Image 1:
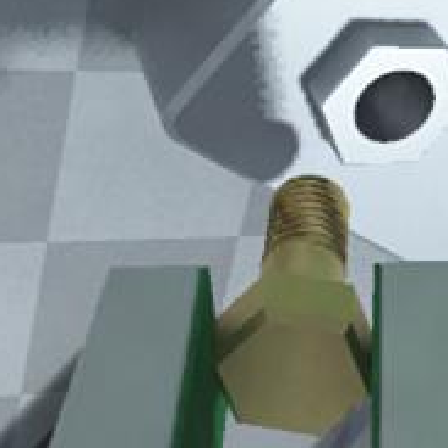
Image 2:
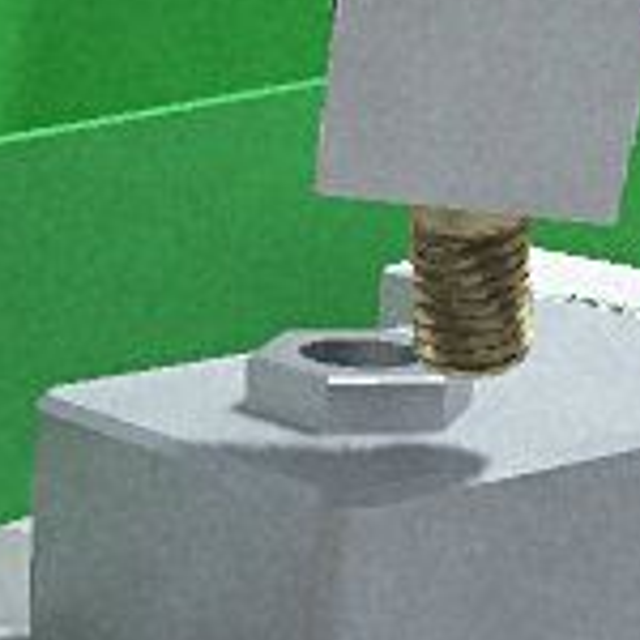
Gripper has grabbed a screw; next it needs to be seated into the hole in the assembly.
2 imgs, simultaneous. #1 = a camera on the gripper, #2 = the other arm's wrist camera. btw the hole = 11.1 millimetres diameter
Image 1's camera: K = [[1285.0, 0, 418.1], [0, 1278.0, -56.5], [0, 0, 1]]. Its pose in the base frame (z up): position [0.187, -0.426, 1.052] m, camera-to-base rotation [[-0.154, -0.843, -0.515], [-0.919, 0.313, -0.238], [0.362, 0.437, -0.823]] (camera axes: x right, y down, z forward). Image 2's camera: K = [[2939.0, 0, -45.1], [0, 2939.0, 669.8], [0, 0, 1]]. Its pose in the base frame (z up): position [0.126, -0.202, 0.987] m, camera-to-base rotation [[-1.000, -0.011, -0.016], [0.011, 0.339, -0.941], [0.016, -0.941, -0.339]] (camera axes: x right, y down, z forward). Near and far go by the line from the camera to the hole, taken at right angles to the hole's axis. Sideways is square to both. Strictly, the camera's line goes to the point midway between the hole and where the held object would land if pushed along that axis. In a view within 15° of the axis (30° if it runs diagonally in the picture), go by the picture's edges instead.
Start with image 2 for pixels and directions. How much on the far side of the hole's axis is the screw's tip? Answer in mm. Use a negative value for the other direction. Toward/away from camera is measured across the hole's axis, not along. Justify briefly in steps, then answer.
Image 2: tip at (471, 349), hole at (361, 353)
Image 1: tip at (310, 205), hole at (394, 106)
Let g be the gap along the axis, d the offset away from image 2's camera, and s the offset to the right in image 2
s ≈ 9.3 mm
In image 2 it looks 0.8 mm out along the axis: 0.97 g + 0.23 d = 0.8
In image 1 it looks -15.4 mm across the axis (right is positive): 0.9 d - 0.44 s = -15.4
Solving: g = 3.8 mm, d = -12.6 mm
Answer: -12.6
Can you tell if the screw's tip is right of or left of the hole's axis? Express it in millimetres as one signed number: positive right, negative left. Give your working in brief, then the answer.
Tip at (471, 349), hole at (361, 353)
Gap along the axis ≈ 3.9 mm
Pushed straight in, it lands at (468, 394)
Its miss has a component of 109.3 px right
Scale that way ≈ 11.76 px/mm
Offset = 109.3 / 11.76 = 9.3 mm
Answer: 9.3
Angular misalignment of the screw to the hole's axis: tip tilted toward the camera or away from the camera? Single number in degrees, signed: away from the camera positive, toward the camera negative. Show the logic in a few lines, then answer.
If it were straight, the screw would be seen about 77° from end-on
It's seen about 57° from end-on
Its rear end leans 77 - 57 = 20° toward the camera, so its tip points away from the camera
Answer: 20
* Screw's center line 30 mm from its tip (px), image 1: (292, 374)
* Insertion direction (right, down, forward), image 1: [-0.36, -0.44, 0.82]
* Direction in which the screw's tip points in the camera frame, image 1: [-0.02, -0.39, 0.92]
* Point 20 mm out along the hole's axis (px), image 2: (376, 125)
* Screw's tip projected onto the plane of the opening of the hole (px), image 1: (301, 187)
